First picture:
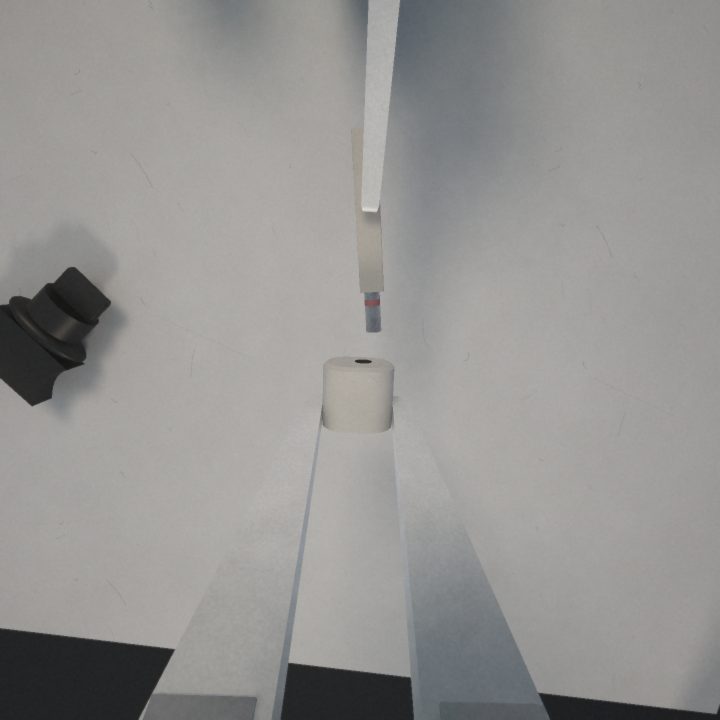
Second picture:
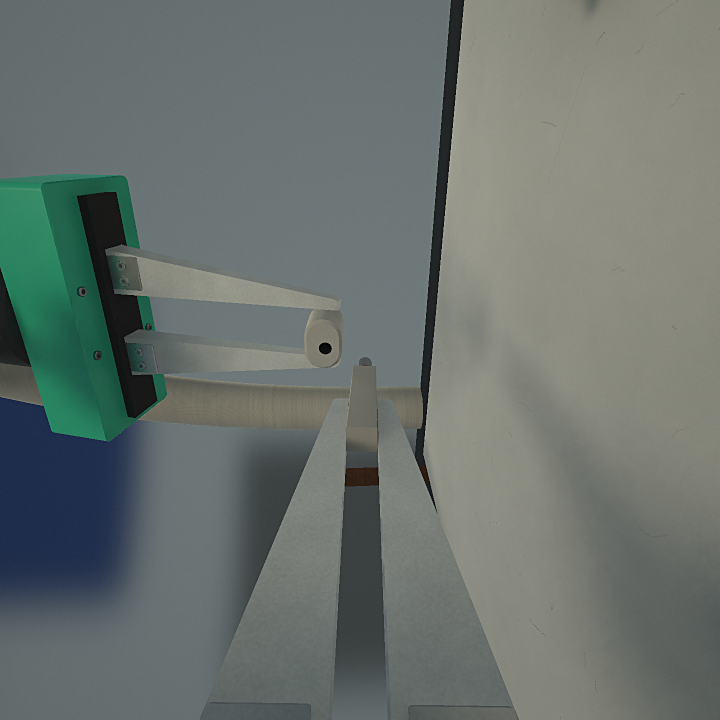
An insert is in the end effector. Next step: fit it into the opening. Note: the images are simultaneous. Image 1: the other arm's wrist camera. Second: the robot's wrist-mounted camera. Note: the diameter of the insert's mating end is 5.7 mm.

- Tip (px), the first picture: (373, 331)
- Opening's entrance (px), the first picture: (363, 361)
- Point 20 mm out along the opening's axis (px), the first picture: (365, 302)
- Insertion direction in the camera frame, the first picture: [-0.03, 0.97, 0.24]
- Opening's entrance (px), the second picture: (325, 348)
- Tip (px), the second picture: (365, 362)
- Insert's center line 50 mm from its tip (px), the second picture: (362, 412)
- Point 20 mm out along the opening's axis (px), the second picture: (321, 367)
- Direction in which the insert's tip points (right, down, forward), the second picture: [0.03, -0.34, 0.94]
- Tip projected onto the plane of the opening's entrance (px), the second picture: (365, 356)
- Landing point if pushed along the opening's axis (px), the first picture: (373, 350)

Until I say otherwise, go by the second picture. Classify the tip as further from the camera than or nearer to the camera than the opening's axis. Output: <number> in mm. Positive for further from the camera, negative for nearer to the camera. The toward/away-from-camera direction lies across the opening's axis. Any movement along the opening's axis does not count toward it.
2

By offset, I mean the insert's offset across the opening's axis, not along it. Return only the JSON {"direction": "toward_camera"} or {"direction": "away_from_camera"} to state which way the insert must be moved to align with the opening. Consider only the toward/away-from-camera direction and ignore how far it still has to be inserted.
{"direction": "toward_camera"}

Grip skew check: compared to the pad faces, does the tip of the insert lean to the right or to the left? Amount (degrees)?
Right, 1.0°

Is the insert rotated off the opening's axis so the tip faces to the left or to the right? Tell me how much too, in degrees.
Right, 1.4°

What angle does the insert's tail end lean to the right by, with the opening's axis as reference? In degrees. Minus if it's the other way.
-1.4

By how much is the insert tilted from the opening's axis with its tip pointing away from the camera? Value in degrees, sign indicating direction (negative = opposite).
4.9

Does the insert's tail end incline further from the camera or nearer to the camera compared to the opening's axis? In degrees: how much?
Nearer, 4.9°

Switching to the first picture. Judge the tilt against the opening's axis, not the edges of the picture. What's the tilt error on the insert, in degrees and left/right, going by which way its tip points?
5.0° right

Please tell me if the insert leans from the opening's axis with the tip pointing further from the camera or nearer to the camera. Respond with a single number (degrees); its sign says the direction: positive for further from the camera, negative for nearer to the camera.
1.1

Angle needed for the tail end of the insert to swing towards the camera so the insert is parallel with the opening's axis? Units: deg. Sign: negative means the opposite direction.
-1.1
